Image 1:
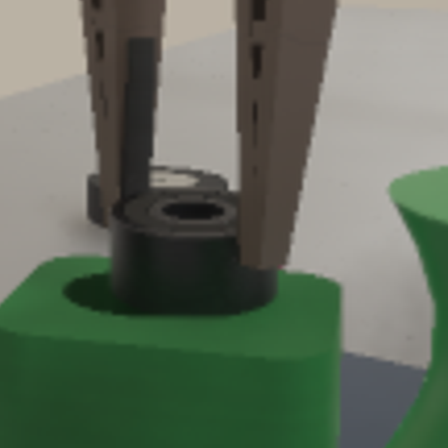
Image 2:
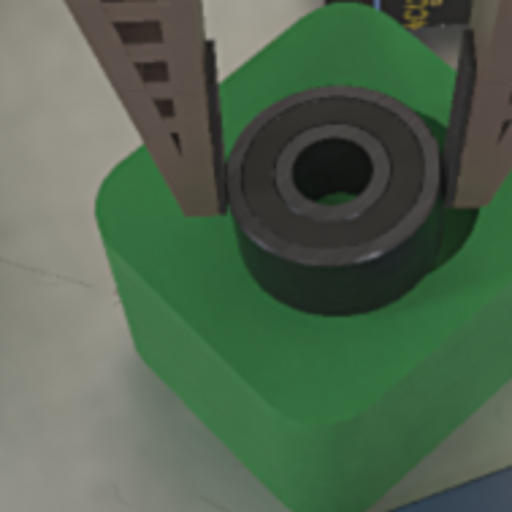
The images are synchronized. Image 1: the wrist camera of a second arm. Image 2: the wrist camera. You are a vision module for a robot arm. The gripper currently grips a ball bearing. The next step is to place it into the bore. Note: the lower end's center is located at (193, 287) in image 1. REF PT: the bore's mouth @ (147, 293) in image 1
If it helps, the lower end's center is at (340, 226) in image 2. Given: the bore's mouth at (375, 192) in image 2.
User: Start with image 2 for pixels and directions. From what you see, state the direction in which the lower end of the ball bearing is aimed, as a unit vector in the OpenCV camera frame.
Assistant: [0.14, 0.53, 0.84]

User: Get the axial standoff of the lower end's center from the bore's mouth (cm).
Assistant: 0.1 cm

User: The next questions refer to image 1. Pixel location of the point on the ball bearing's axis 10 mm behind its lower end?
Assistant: (193, 225)

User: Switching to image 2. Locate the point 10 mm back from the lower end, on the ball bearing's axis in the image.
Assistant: (333, 182)

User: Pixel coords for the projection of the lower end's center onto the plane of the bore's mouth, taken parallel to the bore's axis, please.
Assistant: (340, 231)

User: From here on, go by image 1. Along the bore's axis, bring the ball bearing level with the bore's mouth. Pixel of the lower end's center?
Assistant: (193, 295)

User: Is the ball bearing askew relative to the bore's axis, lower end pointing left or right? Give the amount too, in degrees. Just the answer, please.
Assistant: Right, 1 degree

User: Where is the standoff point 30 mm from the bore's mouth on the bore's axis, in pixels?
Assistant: (150, 105)

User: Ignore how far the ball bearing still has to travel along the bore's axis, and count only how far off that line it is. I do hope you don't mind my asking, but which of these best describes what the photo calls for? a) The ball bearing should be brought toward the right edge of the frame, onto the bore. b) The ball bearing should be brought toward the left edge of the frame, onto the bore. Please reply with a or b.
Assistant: b

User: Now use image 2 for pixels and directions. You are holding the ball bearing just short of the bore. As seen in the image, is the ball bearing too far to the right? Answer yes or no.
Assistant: No

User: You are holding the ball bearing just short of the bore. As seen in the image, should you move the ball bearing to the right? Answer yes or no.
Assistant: Yes
